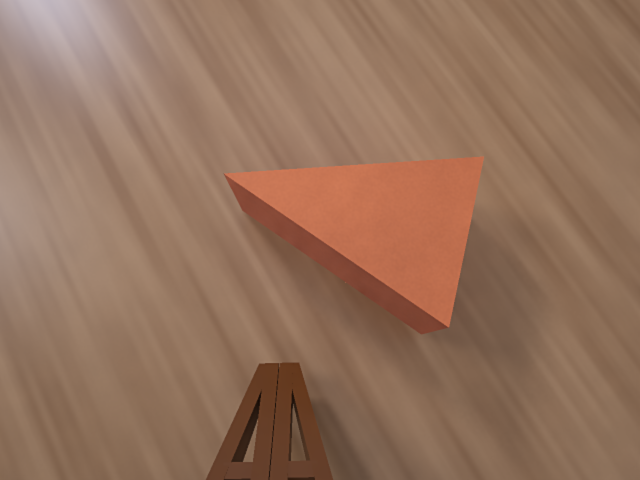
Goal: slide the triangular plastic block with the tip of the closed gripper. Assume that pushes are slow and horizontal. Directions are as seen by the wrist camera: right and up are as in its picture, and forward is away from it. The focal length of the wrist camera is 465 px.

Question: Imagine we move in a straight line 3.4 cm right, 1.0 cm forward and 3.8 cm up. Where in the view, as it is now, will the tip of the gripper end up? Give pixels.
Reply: [407, 220]

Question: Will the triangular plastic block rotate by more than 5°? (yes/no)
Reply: yes
